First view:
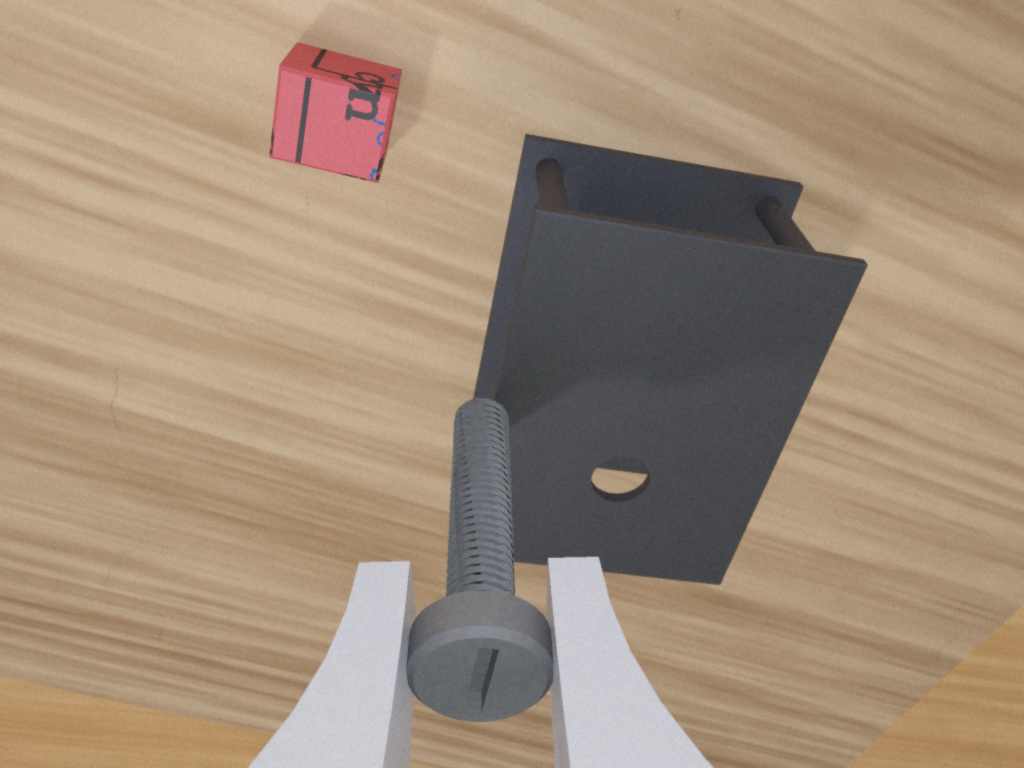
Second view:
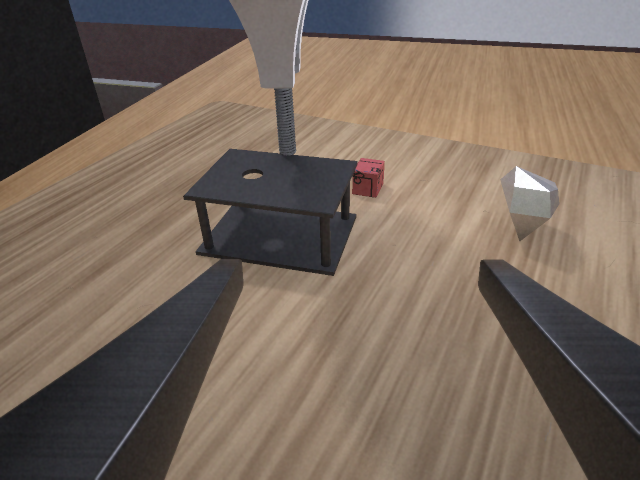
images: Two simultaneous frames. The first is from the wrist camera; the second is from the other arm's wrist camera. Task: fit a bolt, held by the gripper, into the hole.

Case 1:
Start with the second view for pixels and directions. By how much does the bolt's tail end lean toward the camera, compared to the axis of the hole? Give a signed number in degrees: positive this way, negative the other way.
0
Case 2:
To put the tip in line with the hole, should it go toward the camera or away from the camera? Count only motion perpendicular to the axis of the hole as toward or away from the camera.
toward
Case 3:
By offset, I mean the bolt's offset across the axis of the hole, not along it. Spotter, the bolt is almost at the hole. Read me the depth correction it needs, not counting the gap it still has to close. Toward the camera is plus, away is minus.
+22.8 mm
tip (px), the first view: [481, 418]
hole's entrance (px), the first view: [620, 479]
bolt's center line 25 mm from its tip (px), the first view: [480, 513]
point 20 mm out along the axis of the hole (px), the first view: [636, 555]
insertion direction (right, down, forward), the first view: [-0.03, -0.56, 0.83]
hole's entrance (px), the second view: [252, 174]
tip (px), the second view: [287, 152]
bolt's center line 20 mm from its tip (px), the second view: [285, 118]
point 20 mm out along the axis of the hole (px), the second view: [248, 138]
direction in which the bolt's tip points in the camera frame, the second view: [0.02, 0.81, 0.59]
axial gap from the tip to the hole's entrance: 0.0001 m
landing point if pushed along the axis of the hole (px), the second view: [287, 152]
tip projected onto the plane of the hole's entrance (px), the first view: [481, 418]
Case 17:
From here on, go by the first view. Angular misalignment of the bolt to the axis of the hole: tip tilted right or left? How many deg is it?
0°
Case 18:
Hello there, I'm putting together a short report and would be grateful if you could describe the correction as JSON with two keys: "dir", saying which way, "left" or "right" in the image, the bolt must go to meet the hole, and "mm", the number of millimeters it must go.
{"dir": "right", "mm": 24.6}
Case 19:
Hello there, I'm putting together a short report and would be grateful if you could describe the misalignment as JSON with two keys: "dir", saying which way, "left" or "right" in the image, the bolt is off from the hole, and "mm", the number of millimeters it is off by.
{"dir": "left", "mm": 24.6}
